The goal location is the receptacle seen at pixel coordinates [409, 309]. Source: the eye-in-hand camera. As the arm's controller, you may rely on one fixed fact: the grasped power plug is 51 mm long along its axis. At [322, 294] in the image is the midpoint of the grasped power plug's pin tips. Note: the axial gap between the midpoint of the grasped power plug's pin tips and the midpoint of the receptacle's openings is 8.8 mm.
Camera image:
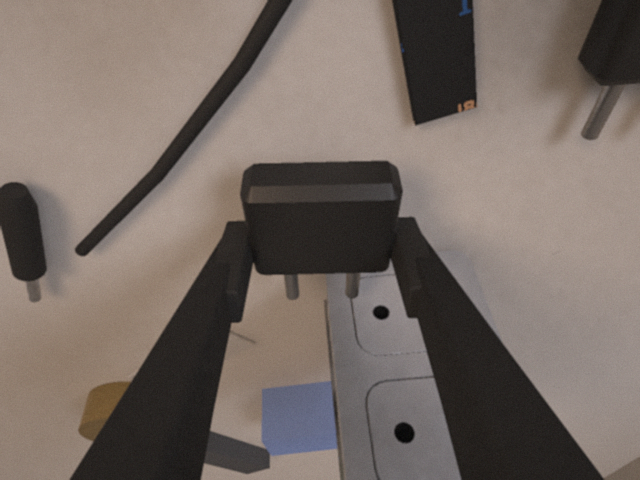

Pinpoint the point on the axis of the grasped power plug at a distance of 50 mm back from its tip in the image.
[321, 175]
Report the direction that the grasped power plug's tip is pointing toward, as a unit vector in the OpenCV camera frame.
[0.01, 0.66, 0.76]
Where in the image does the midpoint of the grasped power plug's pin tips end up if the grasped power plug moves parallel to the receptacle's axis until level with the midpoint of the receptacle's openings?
[323, 309]
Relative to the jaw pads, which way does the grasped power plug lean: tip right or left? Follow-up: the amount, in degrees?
0.0°
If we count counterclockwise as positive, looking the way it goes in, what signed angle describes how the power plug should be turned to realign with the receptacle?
2.9°
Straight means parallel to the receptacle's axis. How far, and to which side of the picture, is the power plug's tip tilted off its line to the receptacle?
2.1° to the left
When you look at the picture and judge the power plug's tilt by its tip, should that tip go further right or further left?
The tip should go further right.
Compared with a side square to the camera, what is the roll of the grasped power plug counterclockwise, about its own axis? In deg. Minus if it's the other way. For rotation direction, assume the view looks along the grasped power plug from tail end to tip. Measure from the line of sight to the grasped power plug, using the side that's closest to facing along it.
1.0
